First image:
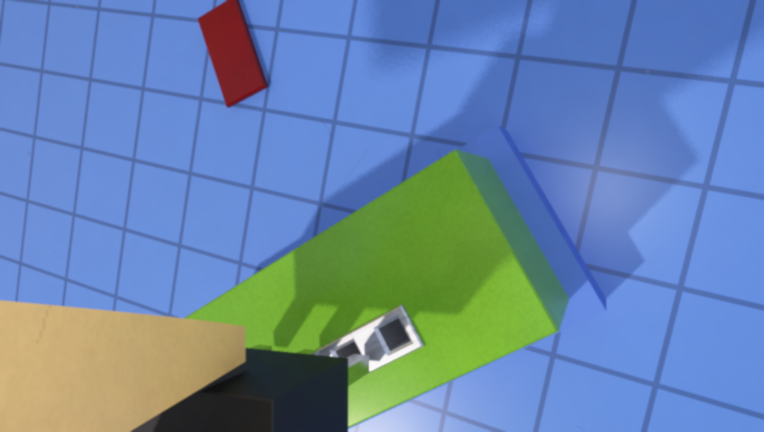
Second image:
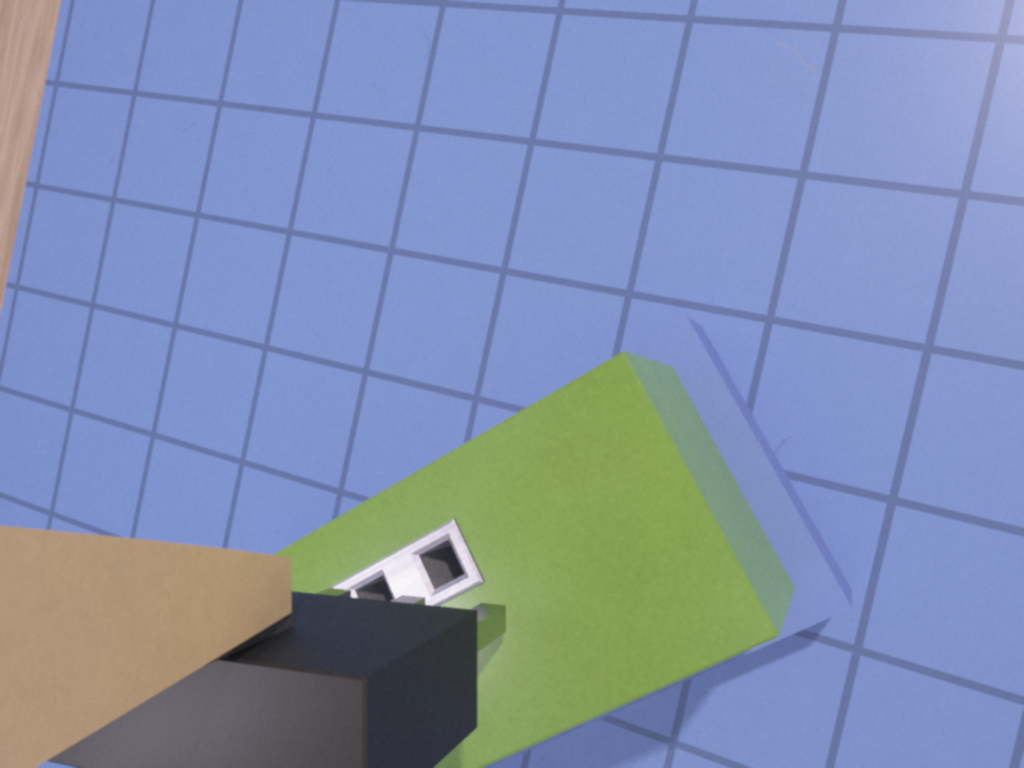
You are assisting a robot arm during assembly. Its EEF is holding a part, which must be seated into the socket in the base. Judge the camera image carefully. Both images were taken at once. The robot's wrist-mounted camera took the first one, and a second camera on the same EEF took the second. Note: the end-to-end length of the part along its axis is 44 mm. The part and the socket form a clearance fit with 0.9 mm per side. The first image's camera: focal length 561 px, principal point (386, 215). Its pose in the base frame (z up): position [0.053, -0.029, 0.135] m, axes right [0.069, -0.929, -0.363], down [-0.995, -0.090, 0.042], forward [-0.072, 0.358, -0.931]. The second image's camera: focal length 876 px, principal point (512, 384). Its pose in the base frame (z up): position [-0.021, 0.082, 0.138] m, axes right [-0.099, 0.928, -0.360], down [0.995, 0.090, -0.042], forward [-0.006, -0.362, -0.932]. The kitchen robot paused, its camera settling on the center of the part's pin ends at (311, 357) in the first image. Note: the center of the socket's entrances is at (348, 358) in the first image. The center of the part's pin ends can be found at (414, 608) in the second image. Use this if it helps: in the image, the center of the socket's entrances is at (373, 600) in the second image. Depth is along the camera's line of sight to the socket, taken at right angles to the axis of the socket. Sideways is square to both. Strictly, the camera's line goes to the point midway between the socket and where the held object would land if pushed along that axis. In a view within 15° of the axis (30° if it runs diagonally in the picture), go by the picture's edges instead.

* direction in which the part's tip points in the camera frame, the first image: [0.36, 0.00, 0.93]
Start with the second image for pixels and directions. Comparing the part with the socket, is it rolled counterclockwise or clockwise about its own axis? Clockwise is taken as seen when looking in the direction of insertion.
clockwise
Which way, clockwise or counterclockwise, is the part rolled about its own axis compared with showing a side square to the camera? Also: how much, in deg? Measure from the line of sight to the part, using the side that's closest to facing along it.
clockwise, 29°
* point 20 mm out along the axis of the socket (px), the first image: (303, 388)
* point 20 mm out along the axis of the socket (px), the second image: (292, 630)
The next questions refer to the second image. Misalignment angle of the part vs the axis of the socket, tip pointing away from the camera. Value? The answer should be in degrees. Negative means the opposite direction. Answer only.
-1
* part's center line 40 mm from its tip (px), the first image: (185, 419)
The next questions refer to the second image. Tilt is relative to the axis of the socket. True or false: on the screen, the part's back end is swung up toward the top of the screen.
False
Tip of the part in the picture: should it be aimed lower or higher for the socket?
lower
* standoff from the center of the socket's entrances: 2.5 mm
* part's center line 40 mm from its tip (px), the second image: (222, 707)
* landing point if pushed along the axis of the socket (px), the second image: (422, 605)
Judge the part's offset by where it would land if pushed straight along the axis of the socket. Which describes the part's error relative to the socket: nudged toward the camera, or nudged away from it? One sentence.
It's nudged toward the camera.
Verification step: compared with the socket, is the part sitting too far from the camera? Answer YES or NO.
NO
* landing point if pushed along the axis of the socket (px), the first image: (317, 354)
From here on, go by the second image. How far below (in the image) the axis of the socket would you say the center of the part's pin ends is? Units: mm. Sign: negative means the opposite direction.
3.2
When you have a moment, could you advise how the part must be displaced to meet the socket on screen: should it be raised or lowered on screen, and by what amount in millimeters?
Raised, 3.2 mm
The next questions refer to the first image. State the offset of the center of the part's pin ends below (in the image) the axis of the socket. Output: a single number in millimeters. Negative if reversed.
-4.3
